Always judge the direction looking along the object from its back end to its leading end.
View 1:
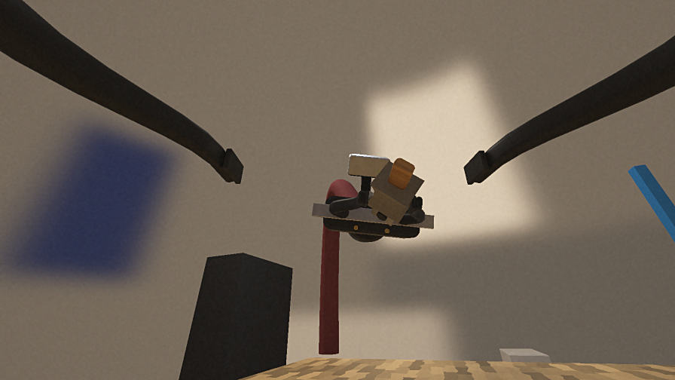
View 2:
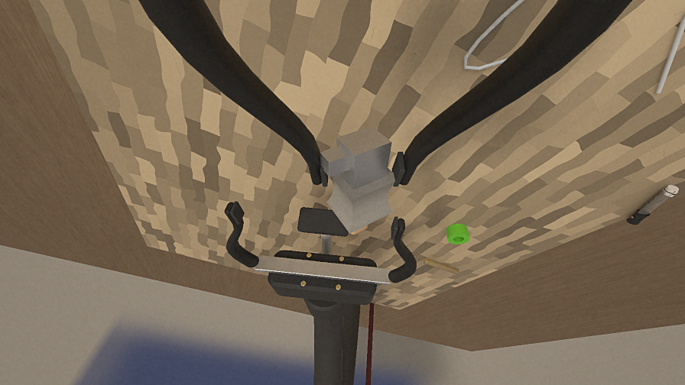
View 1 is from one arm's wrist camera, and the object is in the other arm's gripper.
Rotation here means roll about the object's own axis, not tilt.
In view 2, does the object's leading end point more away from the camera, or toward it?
Away
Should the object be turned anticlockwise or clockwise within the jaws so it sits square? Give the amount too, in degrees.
31° clockwise
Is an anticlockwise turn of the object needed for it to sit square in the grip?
No
